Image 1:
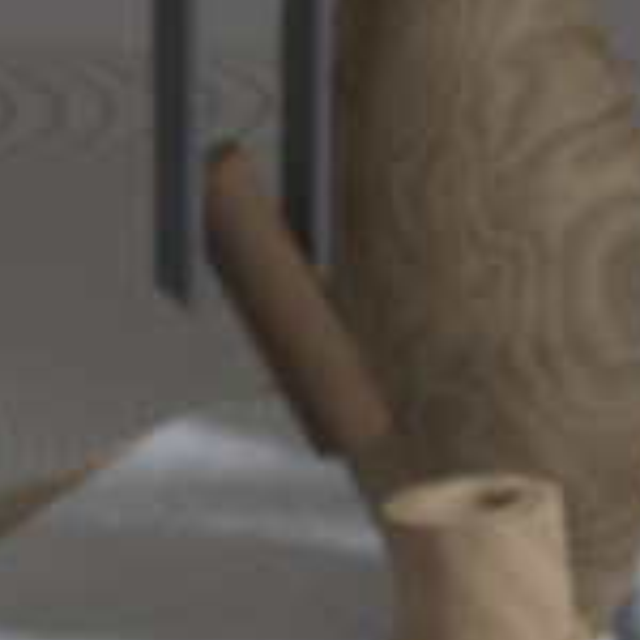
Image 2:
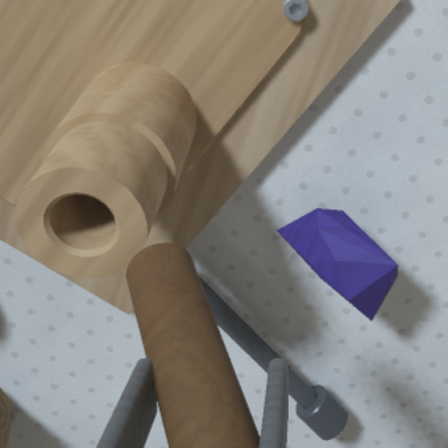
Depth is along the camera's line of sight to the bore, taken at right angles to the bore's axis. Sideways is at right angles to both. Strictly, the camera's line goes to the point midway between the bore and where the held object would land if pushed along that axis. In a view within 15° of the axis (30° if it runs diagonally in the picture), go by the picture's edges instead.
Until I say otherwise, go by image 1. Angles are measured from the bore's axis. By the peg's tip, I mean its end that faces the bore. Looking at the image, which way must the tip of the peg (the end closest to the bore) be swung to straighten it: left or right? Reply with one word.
left
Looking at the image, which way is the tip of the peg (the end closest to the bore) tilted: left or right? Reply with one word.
right
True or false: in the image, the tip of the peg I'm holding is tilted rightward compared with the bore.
True
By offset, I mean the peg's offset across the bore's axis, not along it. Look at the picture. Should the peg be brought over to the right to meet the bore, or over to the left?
right
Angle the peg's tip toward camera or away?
toward
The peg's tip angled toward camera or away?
away
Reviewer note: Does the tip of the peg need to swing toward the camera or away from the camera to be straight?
The tip needs to swing 8° toward the camera.
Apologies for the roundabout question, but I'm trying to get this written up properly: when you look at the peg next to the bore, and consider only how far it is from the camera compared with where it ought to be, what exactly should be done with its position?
Move it farther from the camera
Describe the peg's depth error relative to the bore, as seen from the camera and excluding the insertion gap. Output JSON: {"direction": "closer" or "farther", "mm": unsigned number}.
{"direction": "closer", "mm": 8.4}
